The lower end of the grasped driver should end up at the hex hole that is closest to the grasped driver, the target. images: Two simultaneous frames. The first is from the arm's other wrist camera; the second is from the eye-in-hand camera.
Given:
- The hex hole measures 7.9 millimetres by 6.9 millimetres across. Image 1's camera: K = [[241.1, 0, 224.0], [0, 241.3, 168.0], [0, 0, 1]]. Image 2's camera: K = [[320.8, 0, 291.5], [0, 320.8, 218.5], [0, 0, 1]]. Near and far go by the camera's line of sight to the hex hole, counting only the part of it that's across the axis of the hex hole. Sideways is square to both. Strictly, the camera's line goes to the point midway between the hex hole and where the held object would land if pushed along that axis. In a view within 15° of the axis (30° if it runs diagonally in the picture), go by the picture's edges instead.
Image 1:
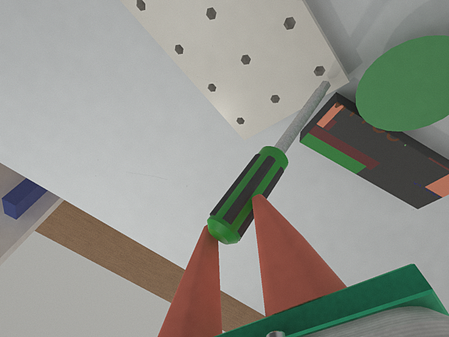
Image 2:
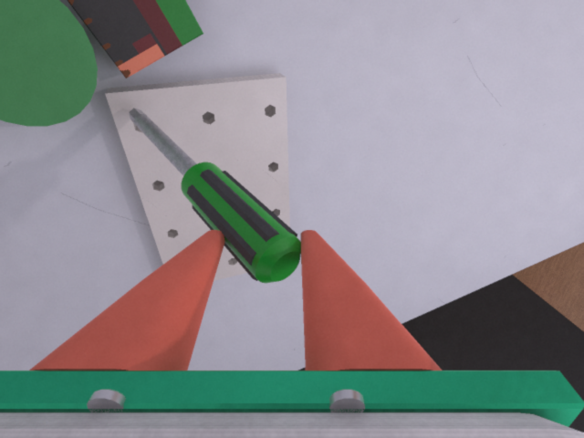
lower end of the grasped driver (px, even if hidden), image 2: (135, 114)
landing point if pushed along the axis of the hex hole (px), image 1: (325, 80)
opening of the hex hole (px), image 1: (319, 71)
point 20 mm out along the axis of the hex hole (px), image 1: (319, 83)
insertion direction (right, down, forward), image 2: [-0.32, -0.55, 0.78]
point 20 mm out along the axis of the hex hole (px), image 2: (138, 138)
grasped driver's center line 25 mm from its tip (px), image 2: (152, 131)
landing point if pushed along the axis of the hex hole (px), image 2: (136, 110)
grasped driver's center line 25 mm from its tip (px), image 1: (311, 104)
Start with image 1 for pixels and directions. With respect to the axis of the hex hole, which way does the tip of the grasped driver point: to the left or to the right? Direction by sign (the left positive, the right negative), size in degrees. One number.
-20
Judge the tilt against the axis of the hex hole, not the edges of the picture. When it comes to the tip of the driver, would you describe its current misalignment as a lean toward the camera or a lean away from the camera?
Toward
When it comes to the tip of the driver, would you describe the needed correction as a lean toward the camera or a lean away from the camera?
Away
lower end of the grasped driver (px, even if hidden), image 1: (325, 84)
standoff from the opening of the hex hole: 7 mm
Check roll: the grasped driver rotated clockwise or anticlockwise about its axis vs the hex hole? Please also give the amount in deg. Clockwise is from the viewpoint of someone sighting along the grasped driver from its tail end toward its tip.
2° clockwise
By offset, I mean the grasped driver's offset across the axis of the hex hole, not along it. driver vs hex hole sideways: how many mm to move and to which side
4 mm, left
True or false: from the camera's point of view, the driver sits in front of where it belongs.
False
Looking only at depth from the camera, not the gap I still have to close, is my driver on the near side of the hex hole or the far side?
It's on the far side.
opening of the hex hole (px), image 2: (140, 126)
